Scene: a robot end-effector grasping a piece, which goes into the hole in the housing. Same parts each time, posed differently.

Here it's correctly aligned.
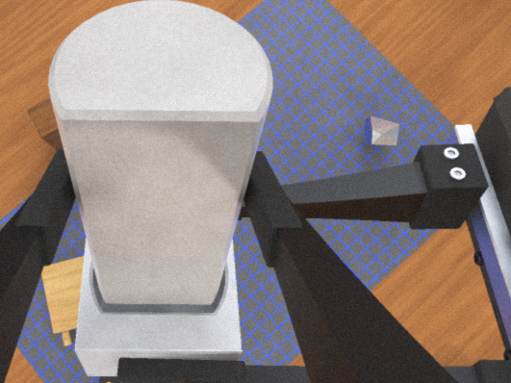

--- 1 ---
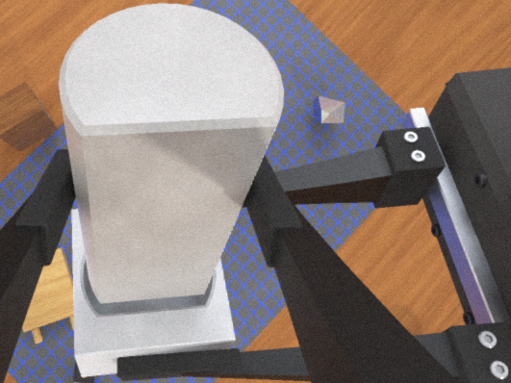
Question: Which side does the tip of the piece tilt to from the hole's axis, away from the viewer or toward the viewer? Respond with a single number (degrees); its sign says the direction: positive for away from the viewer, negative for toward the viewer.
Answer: 0
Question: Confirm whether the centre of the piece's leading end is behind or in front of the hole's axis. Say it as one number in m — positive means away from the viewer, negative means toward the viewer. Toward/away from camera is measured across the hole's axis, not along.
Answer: +0.0001
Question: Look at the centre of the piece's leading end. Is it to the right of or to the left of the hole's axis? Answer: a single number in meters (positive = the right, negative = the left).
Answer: 0.0000
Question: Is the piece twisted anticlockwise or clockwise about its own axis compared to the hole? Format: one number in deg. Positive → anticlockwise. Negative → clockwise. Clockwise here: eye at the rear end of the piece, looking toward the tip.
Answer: 0
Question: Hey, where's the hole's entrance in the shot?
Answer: (148,270)

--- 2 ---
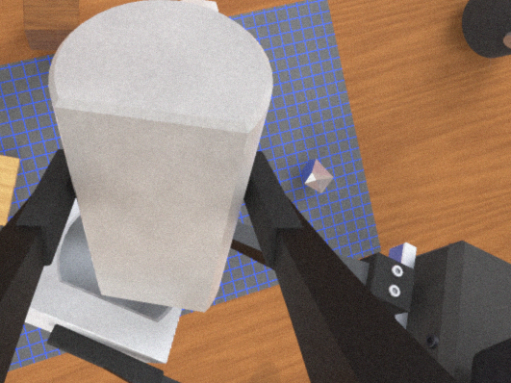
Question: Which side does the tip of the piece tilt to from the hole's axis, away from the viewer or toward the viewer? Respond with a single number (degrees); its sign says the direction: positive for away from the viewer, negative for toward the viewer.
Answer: +16
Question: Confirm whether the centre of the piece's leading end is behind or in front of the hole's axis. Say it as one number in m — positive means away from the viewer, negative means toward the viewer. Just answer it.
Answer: +0.0065
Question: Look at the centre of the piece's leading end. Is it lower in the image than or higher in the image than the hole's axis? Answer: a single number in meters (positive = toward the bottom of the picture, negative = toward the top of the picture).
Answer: +0.0070
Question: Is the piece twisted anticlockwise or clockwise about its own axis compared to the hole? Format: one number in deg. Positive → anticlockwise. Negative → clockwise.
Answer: +6
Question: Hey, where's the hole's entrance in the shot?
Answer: (124,262)
